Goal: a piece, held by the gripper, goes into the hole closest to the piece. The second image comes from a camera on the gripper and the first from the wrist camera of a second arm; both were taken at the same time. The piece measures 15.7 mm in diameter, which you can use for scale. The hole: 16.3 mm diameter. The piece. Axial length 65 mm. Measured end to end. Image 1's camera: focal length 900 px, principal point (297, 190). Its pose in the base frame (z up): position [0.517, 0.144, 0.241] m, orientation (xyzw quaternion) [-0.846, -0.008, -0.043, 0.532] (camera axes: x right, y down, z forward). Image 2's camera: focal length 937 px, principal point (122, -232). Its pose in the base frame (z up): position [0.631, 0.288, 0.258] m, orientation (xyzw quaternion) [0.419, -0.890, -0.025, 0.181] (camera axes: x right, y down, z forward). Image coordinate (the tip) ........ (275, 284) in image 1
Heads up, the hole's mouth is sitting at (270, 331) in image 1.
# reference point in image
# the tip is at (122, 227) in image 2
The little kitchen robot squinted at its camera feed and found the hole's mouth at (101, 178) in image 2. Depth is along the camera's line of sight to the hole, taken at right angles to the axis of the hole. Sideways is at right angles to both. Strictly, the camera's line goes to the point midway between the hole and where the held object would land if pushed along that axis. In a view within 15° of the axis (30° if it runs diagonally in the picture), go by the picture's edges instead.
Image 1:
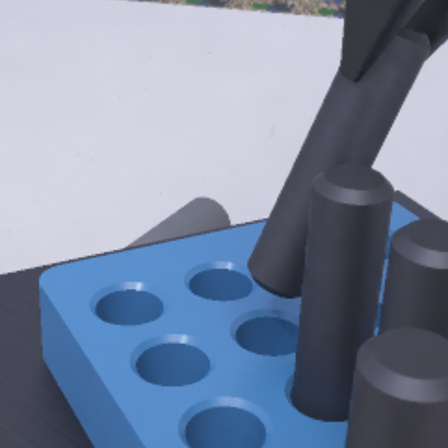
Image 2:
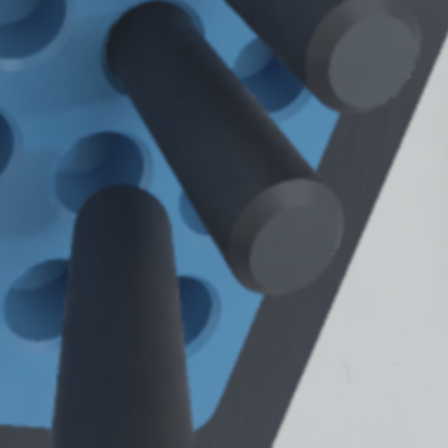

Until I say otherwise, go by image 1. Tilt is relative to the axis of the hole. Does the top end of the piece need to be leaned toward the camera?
Yes
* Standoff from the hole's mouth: 12.8 mm
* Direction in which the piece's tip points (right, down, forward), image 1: [-0.41, 0.87, 0.28]

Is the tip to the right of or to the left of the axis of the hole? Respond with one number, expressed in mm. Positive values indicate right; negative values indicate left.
0.2
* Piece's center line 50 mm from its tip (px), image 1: (370, 85)

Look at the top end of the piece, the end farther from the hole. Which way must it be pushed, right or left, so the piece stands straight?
Left

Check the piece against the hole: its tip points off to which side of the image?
Left
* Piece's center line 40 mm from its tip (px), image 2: (122, 396)
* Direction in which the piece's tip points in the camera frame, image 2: [0.00, 0.00, 1.00]
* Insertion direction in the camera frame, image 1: [-0.08, 0.90, 0.43]
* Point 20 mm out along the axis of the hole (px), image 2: (138, 258)
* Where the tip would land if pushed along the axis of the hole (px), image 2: (100, 179)
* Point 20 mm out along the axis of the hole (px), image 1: (276, 257)
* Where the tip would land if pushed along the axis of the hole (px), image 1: (271, 331)
